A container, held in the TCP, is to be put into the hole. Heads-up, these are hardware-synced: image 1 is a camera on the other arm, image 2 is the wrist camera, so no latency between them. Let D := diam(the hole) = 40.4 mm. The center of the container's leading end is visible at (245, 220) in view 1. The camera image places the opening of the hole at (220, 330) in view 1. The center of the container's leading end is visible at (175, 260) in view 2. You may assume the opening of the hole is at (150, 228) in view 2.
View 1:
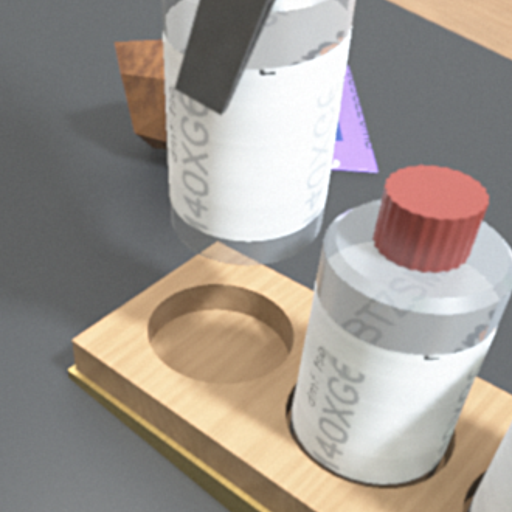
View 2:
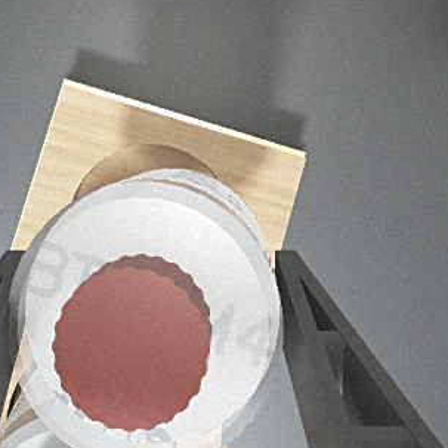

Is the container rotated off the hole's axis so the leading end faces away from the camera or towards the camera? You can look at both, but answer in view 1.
Away

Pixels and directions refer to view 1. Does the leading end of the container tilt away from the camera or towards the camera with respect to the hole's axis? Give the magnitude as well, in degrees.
Away, 5 degrees

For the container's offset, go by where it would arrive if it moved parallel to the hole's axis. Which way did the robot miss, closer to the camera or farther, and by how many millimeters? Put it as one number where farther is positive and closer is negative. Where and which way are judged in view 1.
+3.8 mm

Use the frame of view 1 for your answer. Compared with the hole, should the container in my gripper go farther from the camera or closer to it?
It should go closer to the camera.

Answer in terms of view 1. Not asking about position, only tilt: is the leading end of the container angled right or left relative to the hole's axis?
Right

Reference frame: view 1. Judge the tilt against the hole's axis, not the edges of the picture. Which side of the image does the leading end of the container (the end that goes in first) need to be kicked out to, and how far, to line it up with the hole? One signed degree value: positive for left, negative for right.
2°
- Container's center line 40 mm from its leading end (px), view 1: (253, 70)
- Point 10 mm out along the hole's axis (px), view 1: (222, 303)
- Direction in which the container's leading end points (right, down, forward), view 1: [0.07, 0.66, 0.75]
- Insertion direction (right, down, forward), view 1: [0.02, 0.72, 0.69]
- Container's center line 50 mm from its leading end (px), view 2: (150, 307)
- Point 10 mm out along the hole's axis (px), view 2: (150, 233)
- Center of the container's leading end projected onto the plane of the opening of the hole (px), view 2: (171, 240)
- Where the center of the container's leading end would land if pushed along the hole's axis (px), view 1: (235, 322)

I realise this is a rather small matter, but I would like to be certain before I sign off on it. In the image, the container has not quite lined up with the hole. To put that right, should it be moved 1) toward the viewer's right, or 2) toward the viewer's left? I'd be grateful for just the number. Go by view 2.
2
